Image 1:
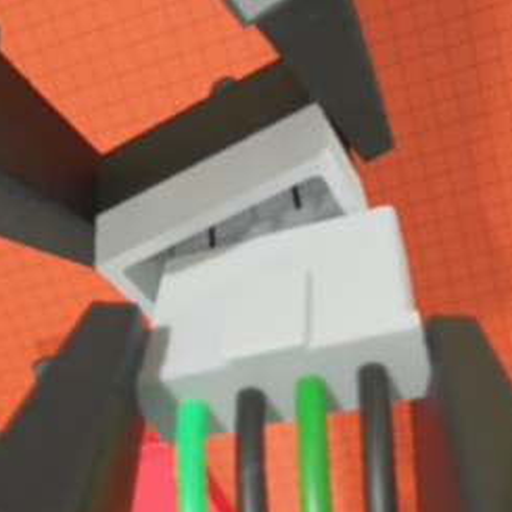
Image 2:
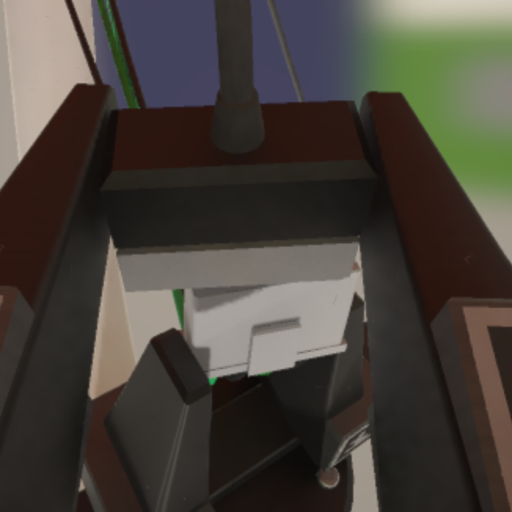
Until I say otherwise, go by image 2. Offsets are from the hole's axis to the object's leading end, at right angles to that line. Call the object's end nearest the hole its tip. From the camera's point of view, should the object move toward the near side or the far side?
Toward the near side.

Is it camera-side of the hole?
No.

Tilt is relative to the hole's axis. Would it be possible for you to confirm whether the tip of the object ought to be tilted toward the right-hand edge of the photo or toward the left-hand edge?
It ought to be tilted toward the left-hand edge.

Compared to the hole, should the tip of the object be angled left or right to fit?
Left.

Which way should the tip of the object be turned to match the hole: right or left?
Left

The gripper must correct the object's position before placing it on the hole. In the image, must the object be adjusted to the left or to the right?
To the left

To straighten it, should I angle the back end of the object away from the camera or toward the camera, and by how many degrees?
Away from the camera, 12 degrees
